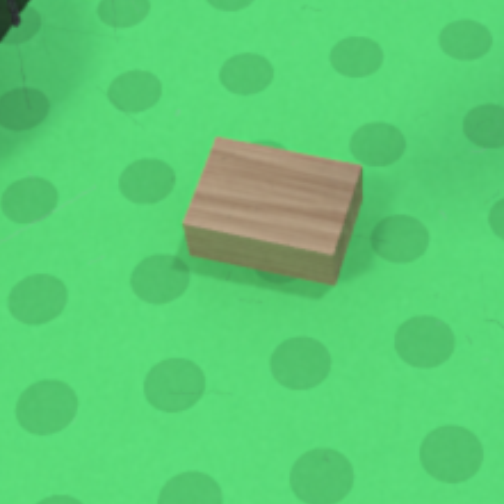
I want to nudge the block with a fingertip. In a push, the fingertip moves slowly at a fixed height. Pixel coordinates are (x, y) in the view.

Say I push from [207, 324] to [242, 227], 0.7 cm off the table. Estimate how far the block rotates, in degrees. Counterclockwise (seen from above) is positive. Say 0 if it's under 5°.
-15
